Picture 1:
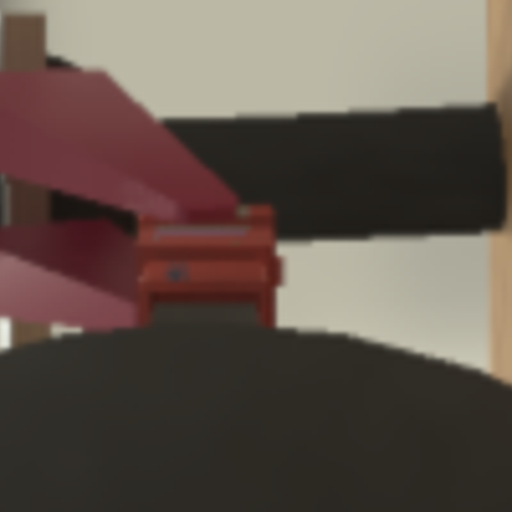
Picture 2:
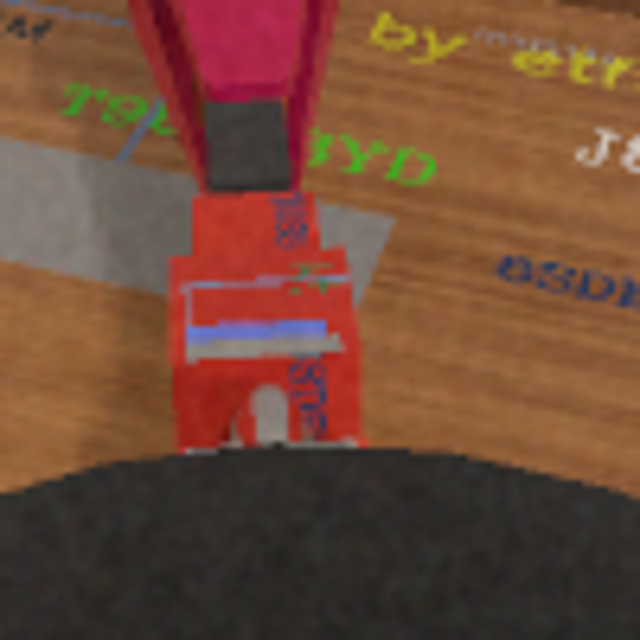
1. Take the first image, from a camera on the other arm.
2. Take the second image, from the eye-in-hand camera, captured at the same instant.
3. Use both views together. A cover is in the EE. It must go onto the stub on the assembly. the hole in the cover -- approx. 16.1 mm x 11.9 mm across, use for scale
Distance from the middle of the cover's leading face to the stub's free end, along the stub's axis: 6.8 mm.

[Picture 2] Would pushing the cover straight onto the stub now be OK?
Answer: Yes. It's lined up and straight, so push it straight on.
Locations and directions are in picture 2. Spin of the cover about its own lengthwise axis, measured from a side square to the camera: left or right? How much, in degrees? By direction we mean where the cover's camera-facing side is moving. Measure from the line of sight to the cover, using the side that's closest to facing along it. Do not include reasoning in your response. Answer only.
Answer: 1.9° right
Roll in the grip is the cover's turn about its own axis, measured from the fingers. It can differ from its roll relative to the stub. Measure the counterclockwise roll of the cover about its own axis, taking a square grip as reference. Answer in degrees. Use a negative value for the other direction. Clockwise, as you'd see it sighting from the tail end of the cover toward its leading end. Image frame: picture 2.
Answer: 0.0
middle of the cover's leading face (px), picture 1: (204, 330)
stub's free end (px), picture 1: (204, 340)
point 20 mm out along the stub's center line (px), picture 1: (204, 311)
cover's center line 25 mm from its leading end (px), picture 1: (205, 297)
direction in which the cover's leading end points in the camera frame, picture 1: [-0.01, 0.13, -0.99]
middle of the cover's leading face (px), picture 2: (254, 258)
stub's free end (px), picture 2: (252, 231)
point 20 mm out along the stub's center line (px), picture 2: (258, 315)
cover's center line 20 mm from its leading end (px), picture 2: (261, 348)
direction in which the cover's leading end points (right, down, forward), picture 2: [-0.04, -0.56, 0.83]
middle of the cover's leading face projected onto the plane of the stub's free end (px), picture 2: (252, 231)
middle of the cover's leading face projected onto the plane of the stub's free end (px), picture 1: (204, 341)
